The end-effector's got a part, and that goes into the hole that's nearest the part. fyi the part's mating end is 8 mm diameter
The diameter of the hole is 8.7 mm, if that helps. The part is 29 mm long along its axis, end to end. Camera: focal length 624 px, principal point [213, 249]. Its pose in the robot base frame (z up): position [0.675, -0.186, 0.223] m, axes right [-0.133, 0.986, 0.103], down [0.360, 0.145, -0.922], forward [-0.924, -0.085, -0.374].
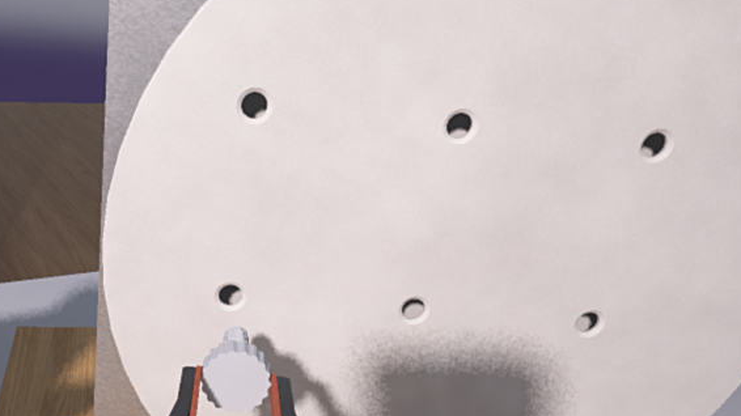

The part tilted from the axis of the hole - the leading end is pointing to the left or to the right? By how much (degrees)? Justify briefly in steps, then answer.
Leading end at [235, 336]
20 mm back along its center line: [235, 366]
If it were straight, that would be at [241, 371]
The difference has a component of 4.6 px to the left
At about 3.49 px/mm, that's 4.6 / 3.49 = 1.3 mm
Its tail end leans asin(1.3 / 20) = 4° that way, so its leading end points to the right
=> right, 4°

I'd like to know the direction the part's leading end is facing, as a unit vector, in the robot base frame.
[-0.99, -0.09, -0.07]

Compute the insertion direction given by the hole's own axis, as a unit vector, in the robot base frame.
[-0.98, -0.17, 0.00]

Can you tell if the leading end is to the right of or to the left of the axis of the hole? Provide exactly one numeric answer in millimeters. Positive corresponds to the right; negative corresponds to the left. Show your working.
Leading end at [235, 336], hole at [230, 296]
Gap along the axis ≈ 28.4 mm
Pushed straight in, it lands at [230, 296]
Its miss has a component of 0.3 px to the left
Scale that way ≈ 2.78 px/mm
Offset = 0.3 / 2.78 = 0.1 mm
=> -0.1

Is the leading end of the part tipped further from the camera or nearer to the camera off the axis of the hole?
further

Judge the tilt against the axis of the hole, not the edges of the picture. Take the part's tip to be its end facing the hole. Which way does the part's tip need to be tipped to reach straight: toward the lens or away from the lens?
Toward the lens, by 5°.

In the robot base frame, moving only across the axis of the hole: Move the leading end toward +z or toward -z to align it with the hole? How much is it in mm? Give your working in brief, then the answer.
Move to the right ≈ 0.1 mm, along [-0.17, 0.96, 0.24]
Move further from the camera ≈ 0.3 mm, along [-0.04, 0.24, -0.97]
z: 0.1 × 0.24 + 0.3 × -0.97 = -0.3 mm
=> -z, 0.3 mm

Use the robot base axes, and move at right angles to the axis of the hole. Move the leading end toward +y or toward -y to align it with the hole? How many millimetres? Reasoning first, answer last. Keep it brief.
Move to the right ≈ 0.1 mm, along [-0.17, 0.96, 0.24]
Move further from the camera ≈ 0.3 mm, along [-0.04, 0.24, -0.97]
y: 0.1 × 0.96 + 0.3 × 0.24 = 0.2 mm
=> +y, 0.2 mm
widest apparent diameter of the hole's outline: 24 px
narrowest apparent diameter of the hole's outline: 21 px
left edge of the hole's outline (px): [218, 298]
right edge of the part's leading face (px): [247, 335]
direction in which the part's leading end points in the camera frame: [0.04, -0.31, 0.95]
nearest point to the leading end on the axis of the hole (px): [236, 337]
